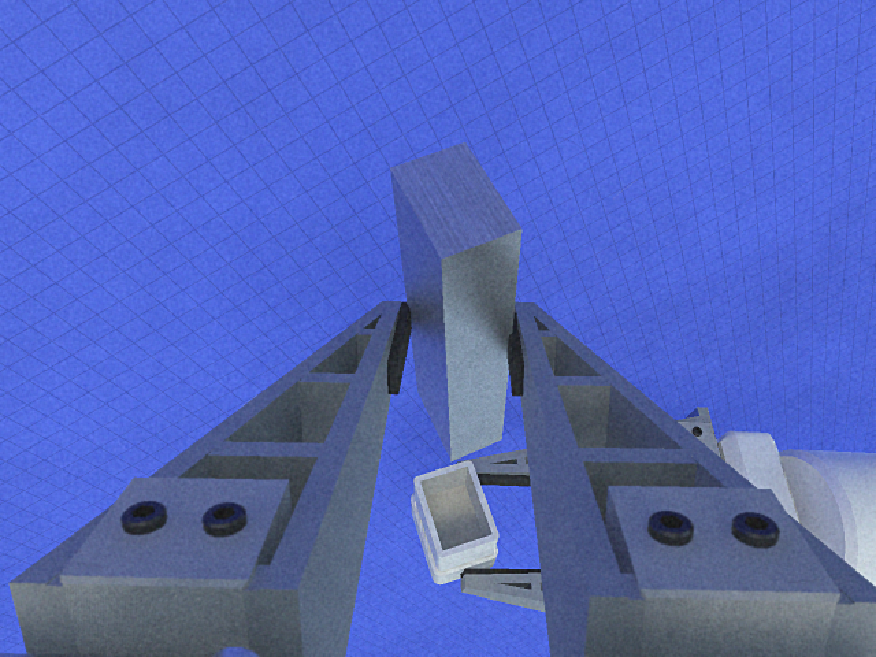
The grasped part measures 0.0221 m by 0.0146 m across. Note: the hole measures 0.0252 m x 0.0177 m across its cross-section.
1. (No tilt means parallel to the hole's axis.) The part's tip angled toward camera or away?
toward
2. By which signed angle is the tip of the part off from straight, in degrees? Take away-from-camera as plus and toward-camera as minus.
-2°
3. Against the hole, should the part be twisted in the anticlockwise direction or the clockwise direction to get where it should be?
clockwise
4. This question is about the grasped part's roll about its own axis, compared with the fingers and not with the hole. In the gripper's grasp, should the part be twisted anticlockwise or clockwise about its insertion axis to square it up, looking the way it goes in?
Clockwise
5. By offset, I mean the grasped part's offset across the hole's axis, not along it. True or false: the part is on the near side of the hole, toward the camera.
False
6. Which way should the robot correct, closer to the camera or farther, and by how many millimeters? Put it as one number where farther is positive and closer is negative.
-4 mm
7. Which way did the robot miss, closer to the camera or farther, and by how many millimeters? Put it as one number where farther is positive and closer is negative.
+4 mm
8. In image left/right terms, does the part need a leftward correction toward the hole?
No
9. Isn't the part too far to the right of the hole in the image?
No
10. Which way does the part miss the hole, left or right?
left
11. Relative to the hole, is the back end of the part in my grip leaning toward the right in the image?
No
